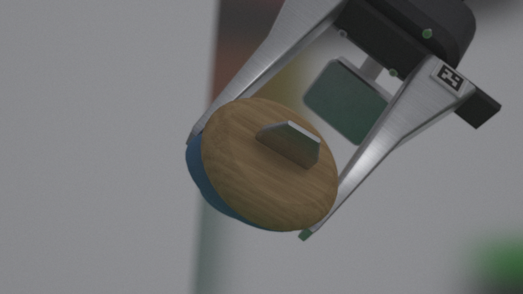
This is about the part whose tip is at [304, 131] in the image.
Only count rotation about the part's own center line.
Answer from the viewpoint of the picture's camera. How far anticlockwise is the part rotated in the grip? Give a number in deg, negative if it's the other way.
18
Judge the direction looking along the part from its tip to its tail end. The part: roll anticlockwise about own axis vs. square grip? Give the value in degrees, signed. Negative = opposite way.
18
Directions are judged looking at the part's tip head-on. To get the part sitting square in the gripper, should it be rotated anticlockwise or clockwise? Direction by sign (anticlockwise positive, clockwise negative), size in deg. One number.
-18
